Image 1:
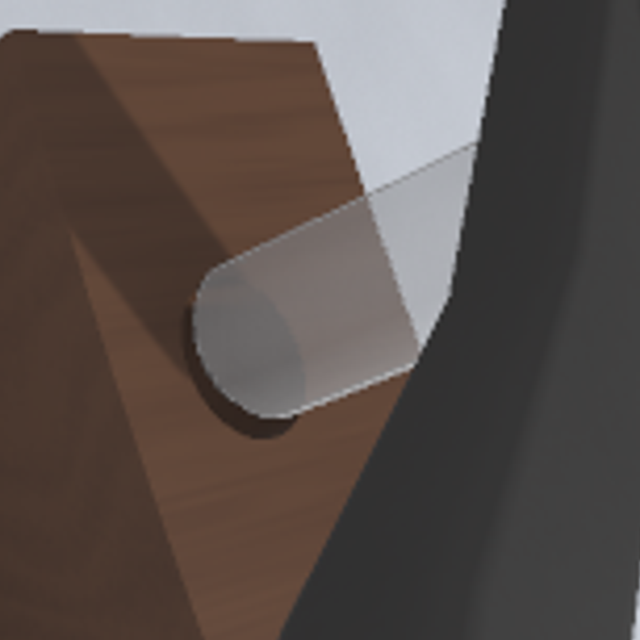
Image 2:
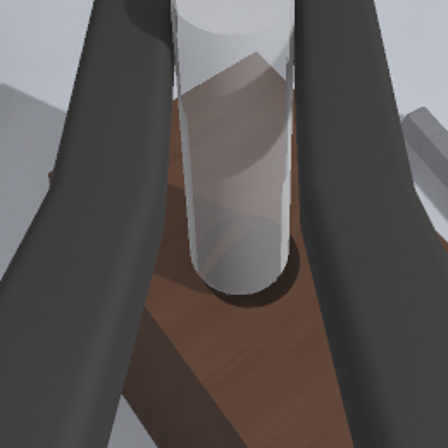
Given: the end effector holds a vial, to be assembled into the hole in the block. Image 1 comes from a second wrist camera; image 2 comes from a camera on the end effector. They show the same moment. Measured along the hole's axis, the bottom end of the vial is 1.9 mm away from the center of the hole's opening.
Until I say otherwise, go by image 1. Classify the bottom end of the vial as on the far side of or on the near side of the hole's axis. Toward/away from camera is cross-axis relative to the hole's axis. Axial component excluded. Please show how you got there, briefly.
Image 1: tip at (249, 342), hole at (245, 357)
Image 2: tip at (239, 251), hole at (248, 259)
Let g be the gap along the axis, d the offset away from image 1's camera, and s the offset downward in image 1
s ≈ -1.0 mm
In image 1 it looks 0.8 mm out along the axis: 0.76 g + 0.65 d = 0.8
In image 2 it looks -1.4 mm across the axis (right is positive): 0.67 d + 0.74 s = -1.4
Solving: g = 1.9 mm, d = -1.0 mm
Answer: Near side
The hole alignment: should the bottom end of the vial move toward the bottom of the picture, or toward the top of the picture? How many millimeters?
Down, 1.0 mm
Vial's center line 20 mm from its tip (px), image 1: (425, 265)
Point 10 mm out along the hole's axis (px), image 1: (330, 321)
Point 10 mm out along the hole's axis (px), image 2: (250, 218)
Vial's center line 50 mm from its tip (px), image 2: (232, 11)
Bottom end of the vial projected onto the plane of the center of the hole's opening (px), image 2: (239, 259)
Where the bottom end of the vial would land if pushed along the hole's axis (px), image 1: (233, 349)
